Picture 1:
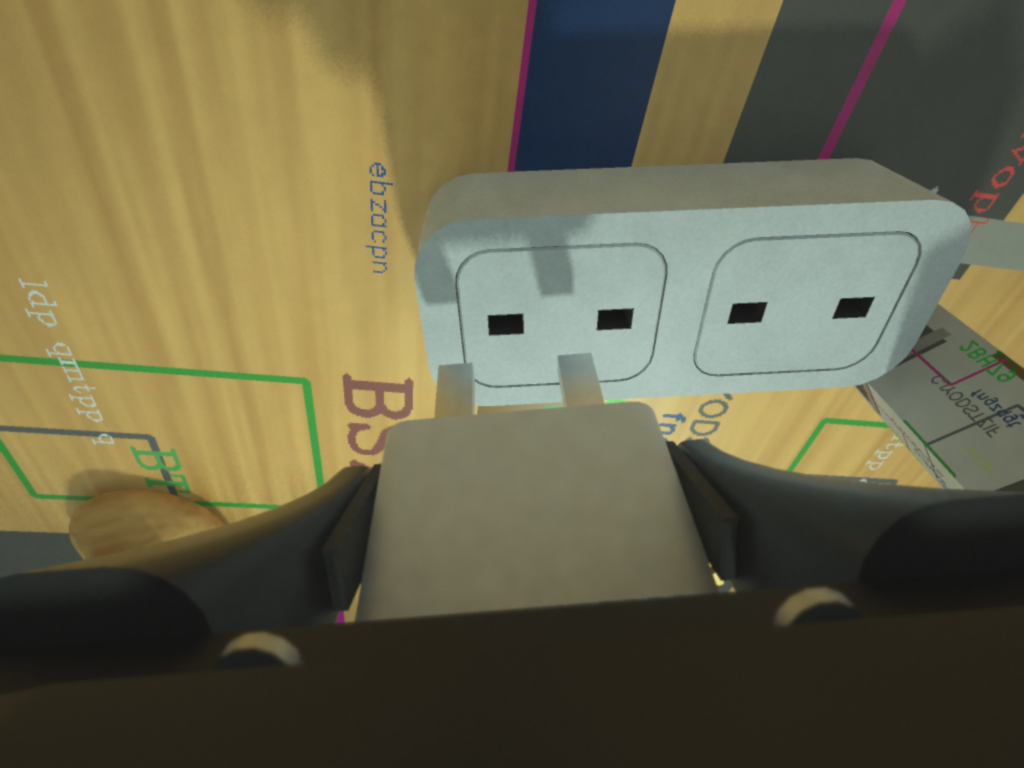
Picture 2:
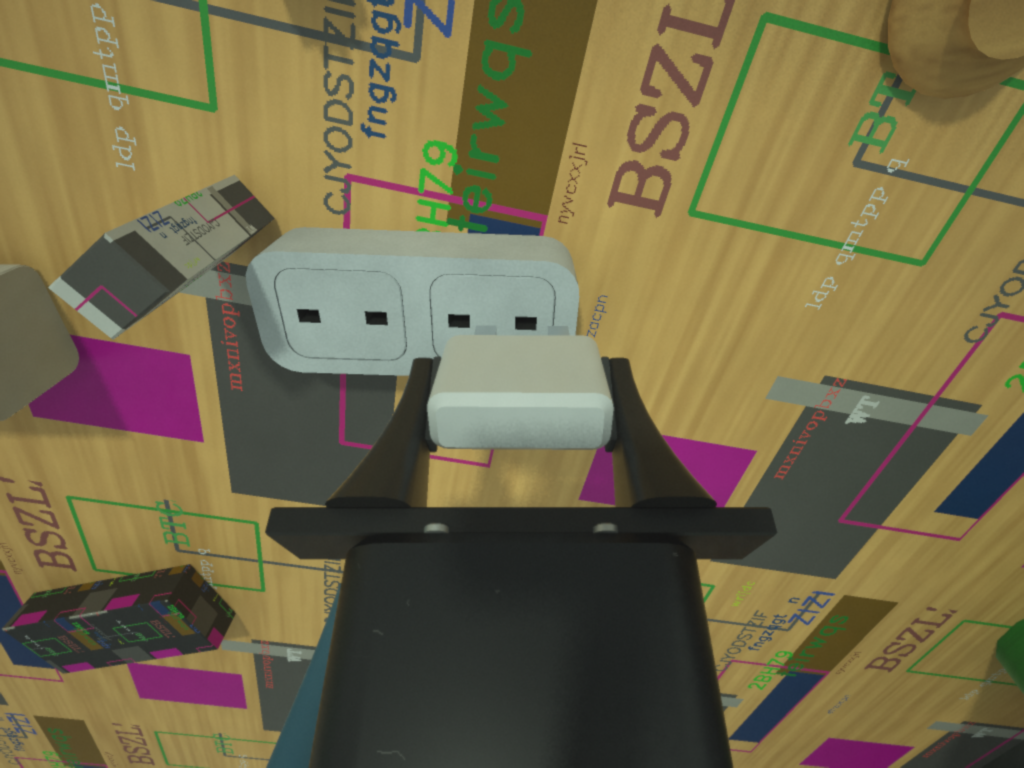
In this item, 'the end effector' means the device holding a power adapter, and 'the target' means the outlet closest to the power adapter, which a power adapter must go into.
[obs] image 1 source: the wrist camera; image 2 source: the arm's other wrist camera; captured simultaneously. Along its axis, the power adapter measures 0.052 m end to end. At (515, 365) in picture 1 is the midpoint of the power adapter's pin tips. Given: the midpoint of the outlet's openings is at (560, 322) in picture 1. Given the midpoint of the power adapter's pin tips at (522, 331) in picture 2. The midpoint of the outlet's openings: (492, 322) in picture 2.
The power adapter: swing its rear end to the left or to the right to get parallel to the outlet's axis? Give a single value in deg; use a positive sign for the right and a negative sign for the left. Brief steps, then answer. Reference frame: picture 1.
Tip at (515, 365)
30 mm back along its center line: (527, 497)
If it were straight, that would be at (525, 490)
The difference has a component of 0.5 px to the right
At about 6.91 px/mm, that's 0.5 / 6.91 = 0.1 mm
Its rear end leans asin(0.1 / 30) = 0° that way
=> 0
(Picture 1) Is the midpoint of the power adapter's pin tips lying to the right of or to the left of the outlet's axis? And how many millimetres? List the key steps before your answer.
Tip at (515, 365), outlet at (560, 322)
Gap along the axis ≈ 10.4 mm
Pushed straight in, it lands at (513, 334)
Its miss has a component of 49.0 px to the left
Scale that way ≈ 4.95 px/mm
Offset = 49.0 / 4.95 = 9.9 mm
=> left, 9.9 mm
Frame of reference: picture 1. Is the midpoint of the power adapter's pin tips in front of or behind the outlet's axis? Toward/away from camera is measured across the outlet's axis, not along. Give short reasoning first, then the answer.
Picture 1: tip at (515, 365), outlet at (560, 322)
Picture 2: tip at (522, 331), outlet at (492, 322)
Let g be the gap along the axis, d the offset away from picture 1's camera, and s the offset to the right in picture 1
s ≈ -9.9 mm
In picture 1 it looks 6.1 mm out along the axis: 0.54 g + 0.84 d + 0.07 s = 6.1
In picture 2 it looks 1.6 mm out along the axis: 0.44 g - 0.88 d + 0.19 s = 1.6
Solving: g = 10.5 mm, d = 1.3 mm
=> behind
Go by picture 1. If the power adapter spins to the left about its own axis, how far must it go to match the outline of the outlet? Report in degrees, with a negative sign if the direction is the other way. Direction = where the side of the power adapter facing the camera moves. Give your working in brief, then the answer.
Across its tip, its midline runs from (440, 371) to (590, 359)
Matched to the outlet, that would run from (439, 369) to (590, 361)
So it's rolled about 2° to the left
=> -2
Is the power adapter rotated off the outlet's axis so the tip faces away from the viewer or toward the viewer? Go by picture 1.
toward
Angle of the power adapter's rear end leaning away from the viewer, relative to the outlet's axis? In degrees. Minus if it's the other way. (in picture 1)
3
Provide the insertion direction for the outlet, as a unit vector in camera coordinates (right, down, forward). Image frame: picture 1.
[-0.06, -0.63, 0.77]
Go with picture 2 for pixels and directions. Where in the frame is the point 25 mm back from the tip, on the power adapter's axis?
(521, 369)
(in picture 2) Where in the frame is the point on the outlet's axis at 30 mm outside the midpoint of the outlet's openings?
(487, 369)
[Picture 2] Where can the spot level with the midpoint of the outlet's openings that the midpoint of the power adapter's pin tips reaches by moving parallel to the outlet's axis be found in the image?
(522, 316)
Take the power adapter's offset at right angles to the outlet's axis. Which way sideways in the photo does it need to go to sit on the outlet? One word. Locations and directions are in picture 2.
left
